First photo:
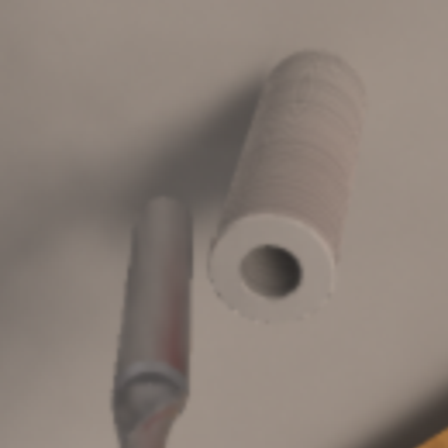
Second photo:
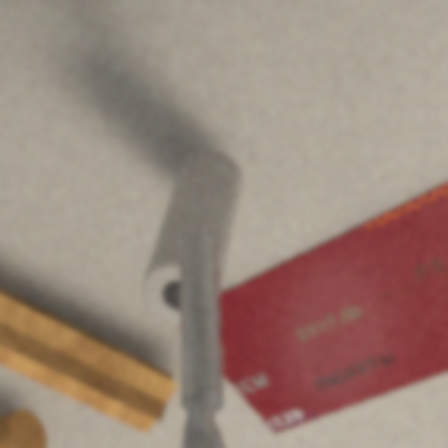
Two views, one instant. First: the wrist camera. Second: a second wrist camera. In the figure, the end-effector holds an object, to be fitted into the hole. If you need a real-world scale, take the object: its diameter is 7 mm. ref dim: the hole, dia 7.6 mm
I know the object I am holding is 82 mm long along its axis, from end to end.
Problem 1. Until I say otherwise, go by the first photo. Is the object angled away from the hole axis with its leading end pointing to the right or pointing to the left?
left
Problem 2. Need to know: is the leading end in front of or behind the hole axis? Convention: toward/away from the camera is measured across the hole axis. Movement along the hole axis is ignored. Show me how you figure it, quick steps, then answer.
The first photo: leading end at (163, 223), hole at (270, 273)
The second photo: leading end at (198, 244), hole at (179, 296)
Let g be the gap along the axis, d the offset away from the first photo's camera, and s the offset to the right in the first photo
s ≈ -14.0 mm
In the first photo it looks -2.7 mm out along the axis: 0.58 g + 0.81 d + 0.08 s = -2.7
In the second photo it looks 0.9 mm across the axis (right is positive): -0.99 d + 0.12 s = 0.9
Solving: g = 0.9 mm, d = -2.6 mm
Final answer: in front
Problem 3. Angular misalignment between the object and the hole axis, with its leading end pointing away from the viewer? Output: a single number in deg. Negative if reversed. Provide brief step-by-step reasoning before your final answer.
Leading end at (163, 223)
30 mm back along its center line: (153, 357)
If it were straight, that would be at (98, 389)
The difference has a component of 41.7 px toward the viewer
At about 7.47 px/mm, that's 41.7 / 7.47 = 5.6 mm
Its rear end leans asin(5.6 / 30) = 11° that way, so its leading end points away from the viewer
Final answer: 11
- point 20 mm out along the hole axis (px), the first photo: (242, 380)
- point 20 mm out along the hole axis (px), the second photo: (161, 364)
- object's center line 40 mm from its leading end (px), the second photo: (203, 422)
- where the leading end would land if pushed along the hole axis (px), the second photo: (199, 241)
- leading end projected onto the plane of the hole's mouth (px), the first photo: (165, 219)
